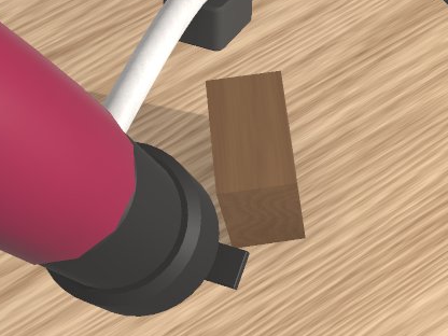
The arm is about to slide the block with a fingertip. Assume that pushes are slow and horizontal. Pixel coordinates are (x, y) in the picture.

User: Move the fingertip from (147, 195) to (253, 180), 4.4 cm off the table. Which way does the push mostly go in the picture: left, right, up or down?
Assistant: right

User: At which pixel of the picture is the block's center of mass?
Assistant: (256, 161)

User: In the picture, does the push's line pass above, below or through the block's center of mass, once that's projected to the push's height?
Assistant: Below it

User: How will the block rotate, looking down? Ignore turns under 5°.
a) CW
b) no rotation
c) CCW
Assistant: c
